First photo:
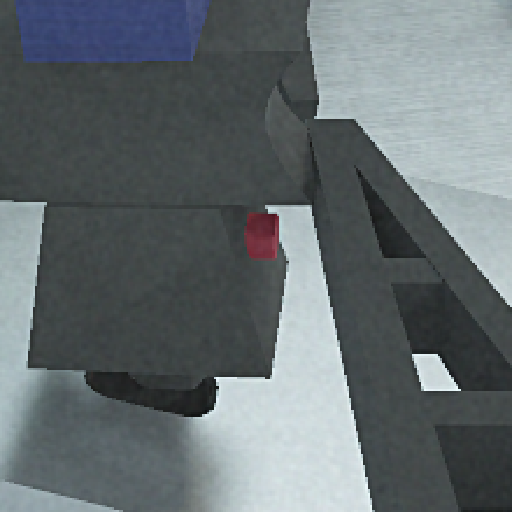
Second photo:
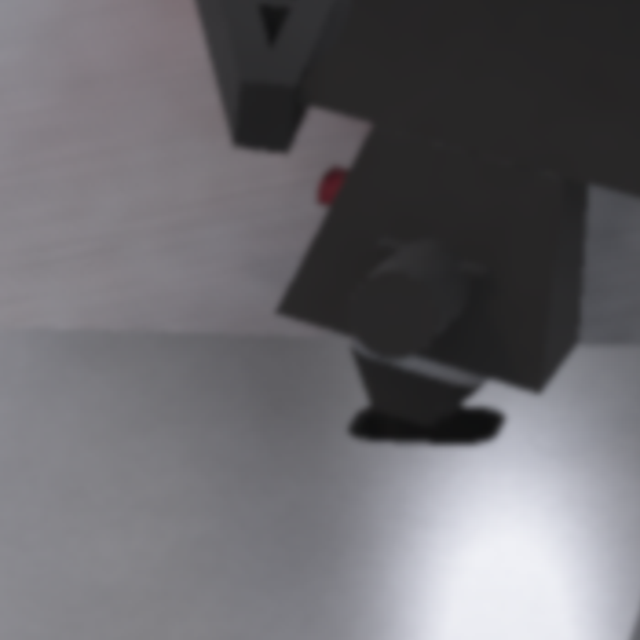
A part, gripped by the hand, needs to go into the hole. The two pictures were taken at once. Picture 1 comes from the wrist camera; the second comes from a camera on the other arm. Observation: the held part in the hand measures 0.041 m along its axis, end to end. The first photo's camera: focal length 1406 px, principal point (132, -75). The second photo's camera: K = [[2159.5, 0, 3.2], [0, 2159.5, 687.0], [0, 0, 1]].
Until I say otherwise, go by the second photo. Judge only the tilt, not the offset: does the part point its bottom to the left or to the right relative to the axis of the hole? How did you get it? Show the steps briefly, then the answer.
Bottom at (406, 411)
20 mm back along its center line: (485, 129)
If it were straight, that would be at (396, 128)
The difference has a component of 89.6 px to the right
At about 15.71 px/mm, that's 89.6 / 15.71 = 5.7 mm
Its top leans asin(5.7 / 20) = 17° that way, so its bottom points to the left
Answer: Left
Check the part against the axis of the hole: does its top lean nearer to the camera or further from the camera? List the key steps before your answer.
If it were straight, the part would be seen about 66° from end-on
It's seen about 70° from end-on
Its top leans 70 - 66 = 4° further from the camera, so its bottom points nearer to the camera
Answer: Further
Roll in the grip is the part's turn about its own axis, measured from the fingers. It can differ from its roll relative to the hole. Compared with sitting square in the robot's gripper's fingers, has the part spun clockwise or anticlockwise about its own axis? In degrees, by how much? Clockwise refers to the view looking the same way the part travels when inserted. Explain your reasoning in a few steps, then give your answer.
Across its bottom, its midline runs from (371, 400) to (441, 422)
Square in the fingers, that would run from (370, 402) to (442, 420)
So it's rolled about 11° clockwise
Answer: Clockwise, 11°
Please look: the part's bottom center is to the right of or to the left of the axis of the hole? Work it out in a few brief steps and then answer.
Bottom at (406, 411), hole at (426, 423)
Gap along the axis ≈ 0.9 mm
Pushed straight in, it lands at (406, 423)
Its miss has a component of 19.9 px to the left
Scale that way ≈ 14.61 px/mm
Offset = 19.9 / 14.61 = 1.4 mm
Answer: Left
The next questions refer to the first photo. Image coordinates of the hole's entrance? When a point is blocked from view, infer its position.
(151, 380)
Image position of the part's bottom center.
(170, 375)
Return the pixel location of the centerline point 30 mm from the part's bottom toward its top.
(125, 44)
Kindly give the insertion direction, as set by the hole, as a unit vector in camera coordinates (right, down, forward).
[-0.17, 0.93, 0.32]
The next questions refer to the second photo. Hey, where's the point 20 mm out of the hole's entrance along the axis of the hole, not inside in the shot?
(418, 141)
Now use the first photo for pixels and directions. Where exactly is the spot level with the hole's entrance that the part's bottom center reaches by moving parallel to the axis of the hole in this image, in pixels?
(168, 384)
